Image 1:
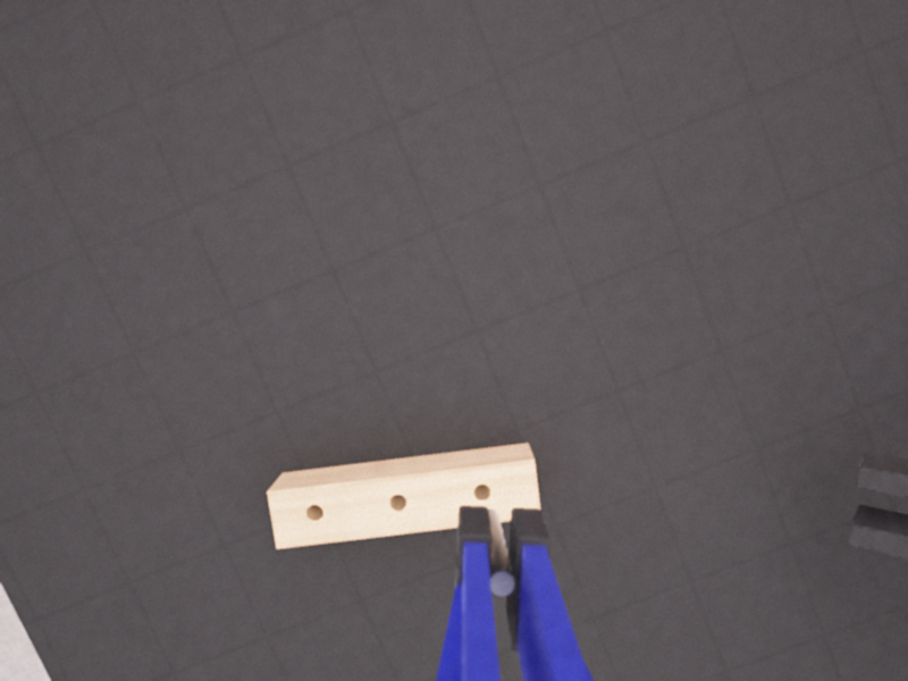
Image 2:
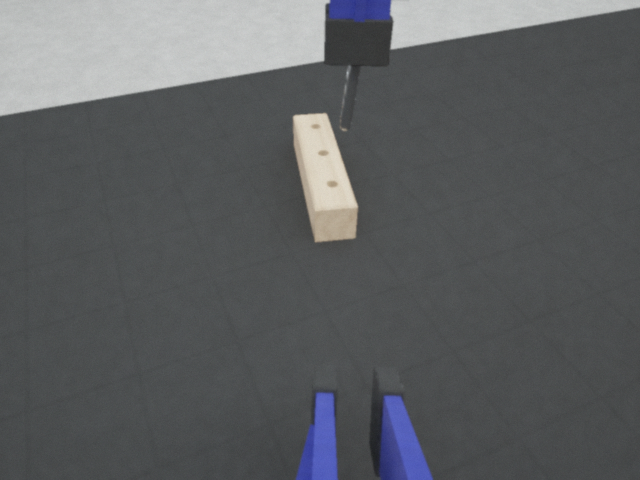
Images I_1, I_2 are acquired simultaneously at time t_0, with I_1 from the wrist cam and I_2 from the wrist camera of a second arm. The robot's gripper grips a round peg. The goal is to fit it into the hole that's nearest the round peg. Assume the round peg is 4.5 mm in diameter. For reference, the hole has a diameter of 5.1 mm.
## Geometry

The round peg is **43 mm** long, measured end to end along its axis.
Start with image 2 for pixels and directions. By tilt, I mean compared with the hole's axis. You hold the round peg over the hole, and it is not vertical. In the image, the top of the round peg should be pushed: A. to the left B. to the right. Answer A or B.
A
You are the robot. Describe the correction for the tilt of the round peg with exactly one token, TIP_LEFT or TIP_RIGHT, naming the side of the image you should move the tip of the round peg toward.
TIP_RIGHT
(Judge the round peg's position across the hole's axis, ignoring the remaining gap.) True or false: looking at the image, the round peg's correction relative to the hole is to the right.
False
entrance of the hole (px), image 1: [482, 492]
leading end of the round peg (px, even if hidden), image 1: [489, 515]
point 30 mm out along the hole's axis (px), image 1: [486, 535]
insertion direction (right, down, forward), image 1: [0.01, -0.12, 0.99]
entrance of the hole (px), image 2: [332, 183]
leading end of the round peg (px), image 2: [344, 129]
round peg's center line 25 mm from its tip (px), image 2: [353, 69]
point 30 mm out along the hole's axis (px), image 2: [334, 121]
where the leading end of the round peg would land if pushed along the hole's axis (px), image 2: [341, 184]
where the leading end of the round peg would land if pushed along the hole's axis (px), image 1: [485, 479]
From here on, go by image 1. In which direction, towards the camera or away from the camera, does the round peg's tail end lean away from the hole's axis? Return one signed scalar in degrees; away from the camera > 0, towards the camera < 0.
-5
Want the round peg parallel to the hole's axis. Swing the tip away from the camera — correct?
no
